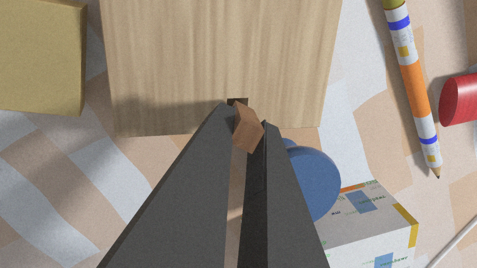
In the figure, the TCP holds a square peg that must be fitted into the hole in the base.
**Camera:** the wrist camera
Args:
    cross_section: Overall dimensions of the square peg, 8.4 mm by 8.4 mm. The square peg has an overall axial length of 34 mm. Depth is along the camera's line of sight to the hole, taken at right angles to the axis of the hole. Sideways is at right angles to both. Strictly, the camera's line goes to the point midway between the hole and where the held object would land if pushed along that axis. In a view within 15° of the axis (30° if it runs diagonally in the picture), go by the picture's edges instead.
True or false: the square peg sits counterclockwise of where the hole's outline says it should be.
False.

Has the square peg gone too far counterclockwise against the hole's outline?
No

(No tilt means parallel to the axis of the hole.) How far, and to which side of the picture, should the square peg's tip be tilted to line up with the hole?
3° to the left

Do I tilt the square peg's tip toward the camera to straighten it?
Yes.

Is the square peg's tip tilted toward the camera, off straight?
No.
